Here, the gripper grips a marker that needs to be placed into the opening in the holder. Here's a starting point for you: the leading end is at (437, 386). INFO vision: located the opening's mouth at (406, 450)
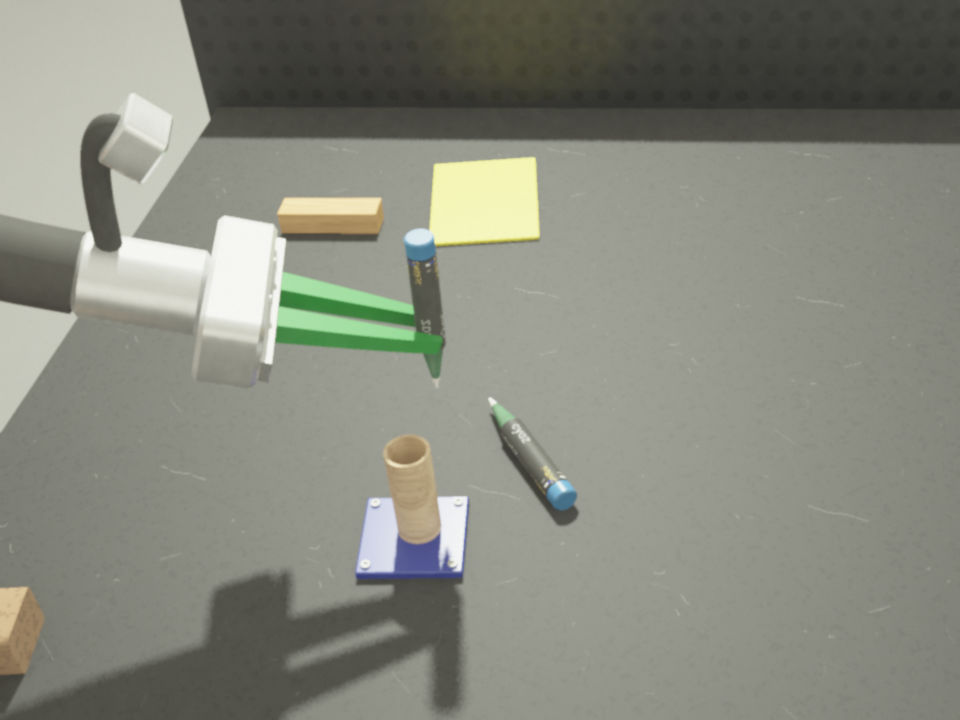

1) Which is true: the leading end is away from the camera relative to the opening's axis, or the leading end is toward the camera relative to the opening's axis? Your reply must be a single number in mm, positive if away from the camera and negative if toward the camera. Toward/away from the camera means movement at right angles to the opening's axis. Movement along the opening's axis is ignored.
37.7
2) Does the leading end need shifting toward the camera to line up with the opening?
Yes
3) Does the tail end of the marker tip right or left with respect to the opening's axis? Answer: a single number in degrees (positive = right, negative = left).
1
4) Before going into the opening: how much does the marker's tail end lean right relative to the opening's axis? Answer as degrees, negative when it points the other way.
1
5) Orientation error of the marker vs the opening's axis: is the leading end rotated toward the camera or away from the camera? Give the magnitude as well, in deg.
1° away
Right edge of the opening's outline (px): (426, 447)
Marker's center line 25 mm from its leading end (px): (433, 353)
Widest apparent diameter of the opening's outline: 40 px
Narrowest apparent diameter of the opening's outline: 27 px
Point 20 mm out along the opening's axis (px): (402, 424)
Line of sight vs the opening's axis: 46°
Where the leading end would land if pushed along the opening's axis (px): (438, 399)
